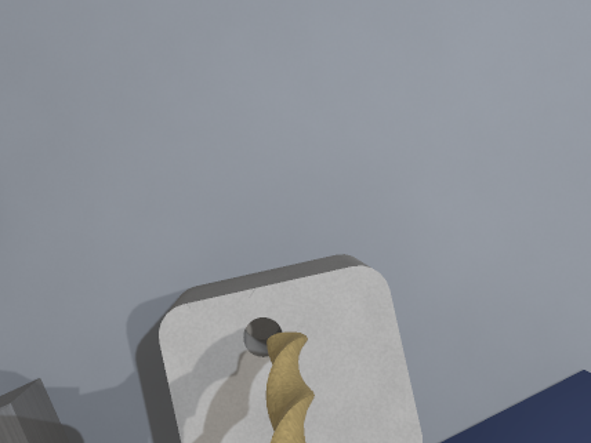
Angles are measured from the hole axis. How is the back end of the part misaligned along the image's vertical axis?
Tilted down
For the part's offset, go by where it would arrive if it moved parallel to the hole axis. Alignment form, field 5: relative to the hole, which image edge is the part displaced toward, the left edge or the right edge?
Right edge
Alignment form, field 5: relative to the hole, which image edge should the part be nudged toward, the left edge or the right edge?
Left edge
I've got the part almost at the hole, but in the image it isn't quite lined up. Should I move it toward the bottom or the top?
bottom
